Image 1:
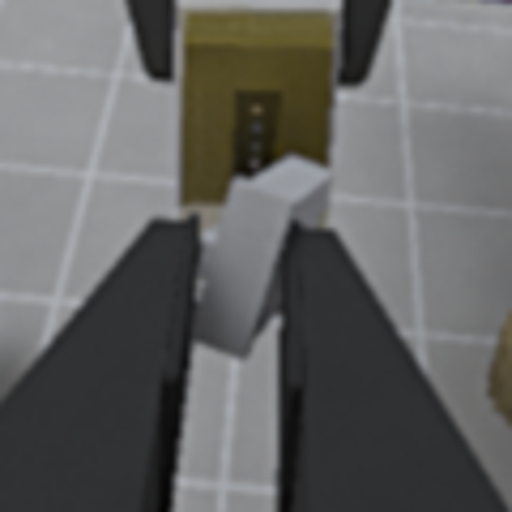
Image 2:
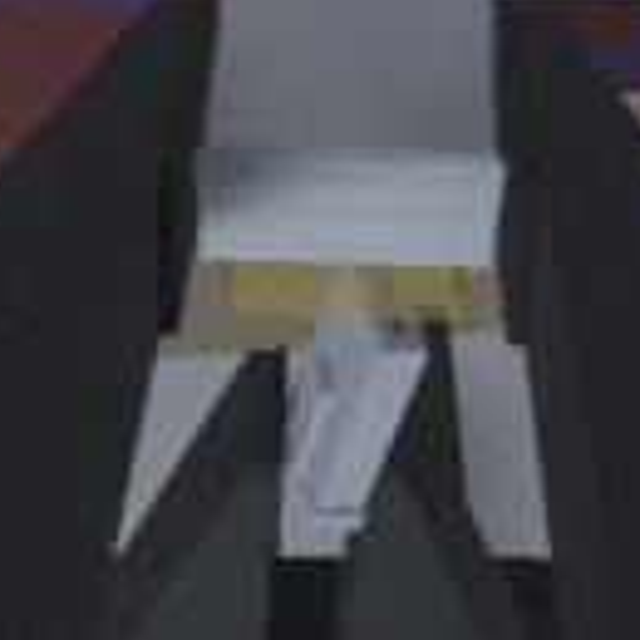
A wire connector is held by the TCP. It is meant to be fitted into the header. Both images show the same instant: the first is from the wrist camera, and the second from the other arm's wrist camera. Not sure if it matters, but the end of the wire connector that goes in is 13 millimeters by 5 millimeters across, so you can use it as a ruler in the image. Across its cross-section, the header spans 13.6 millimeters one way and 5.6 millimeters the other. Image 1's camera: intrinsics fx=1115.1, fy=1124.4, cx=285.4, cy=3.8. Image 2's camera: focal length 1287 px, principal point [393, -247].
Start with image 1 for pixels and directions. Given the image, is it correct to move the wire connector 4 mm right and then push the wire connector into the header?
Not yet. That move goes the wrong way. Tilt the wire connector's tail end 14° right and 19° to the far side, pivoting on its tip. Twist it 13° counterclockwise, as seen from its tail end. Shift the wire connector 4 mm left. Then slide it straight in.
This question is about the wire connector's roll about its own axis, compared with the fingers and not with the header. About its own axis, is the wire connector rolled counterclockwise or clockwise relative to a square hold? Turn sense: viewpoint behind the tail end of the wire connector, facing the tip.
Clockwise
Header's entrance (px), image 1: [256, 142]
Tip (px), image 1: [296, 222]
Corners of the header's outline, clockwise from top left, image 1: [234, 90], [281, 91], [277, 193], [232, 192]
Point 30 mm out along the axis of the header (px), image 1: [257, 274]
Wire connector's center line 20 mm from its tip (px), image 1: [247, 263]
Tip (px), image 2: [387, 296]
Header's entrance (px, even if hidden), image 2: [349, 176]
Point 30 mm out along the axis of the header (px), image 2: [342, 348]
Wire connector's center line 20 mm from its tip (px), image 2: [327, 444]
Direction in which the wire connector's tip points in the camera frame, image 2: [0.31, -0.89, -0.32]
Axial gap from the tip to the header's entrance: 20 mm
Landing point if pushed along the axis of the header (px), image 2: [396, 178]
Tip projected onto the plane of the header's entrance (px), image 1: [290, 142]
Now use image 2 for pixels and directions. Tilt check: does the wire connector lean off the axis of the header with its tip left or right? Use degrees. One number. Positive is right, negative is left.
+15
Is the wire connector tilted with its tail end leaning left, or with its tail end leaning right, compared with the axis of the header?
Left
